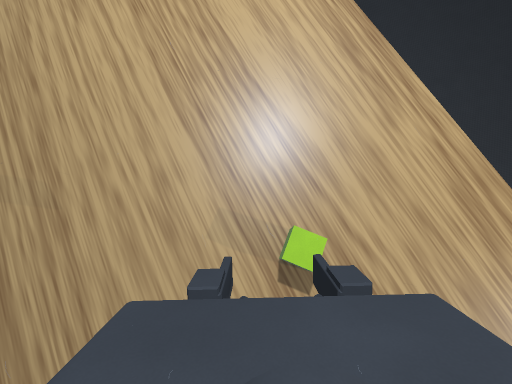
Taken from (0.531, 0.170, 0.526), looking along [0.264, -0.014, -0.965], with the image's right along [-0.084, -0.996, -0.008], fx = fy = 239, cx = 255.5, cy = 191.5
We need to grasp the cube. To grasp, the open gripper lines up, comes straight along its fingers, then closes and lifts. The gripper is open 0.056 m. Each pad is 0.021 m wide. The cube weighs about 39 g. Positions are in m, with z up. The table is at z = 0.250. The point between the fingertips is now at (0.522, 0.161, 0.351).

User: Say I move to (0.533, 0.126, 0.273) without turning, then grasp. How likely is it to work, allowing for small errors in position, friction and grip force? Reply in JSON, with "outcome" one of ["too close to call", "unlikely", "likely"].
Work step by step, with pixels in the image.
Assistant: Open fingertips: (273, 252) and (328, 250)
Their height above the table: 0.023 m
Way in: clear.
The fingers overlap it by 0.017 m from their tips.
Width at the pads: 0.044 m
Once gripped, the pads press on it head-on.
Weight: about 39 g
Center of mass: (301, 249)
The pads can hold that.
Answer: {"outcome": "likely"}
